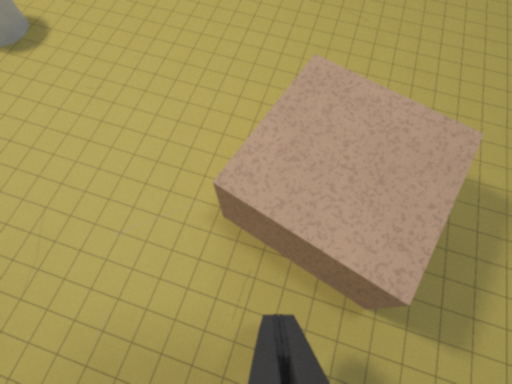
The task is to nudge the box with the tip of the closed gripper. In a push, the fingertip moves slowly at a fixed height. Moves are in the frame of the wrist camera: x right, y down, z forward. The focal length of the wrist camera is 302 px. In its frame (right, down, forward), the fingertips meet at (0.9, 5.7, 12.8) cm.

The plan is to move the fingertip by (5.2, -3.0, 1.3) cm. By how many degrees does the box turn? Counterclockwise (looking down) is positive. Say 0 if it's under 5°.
19
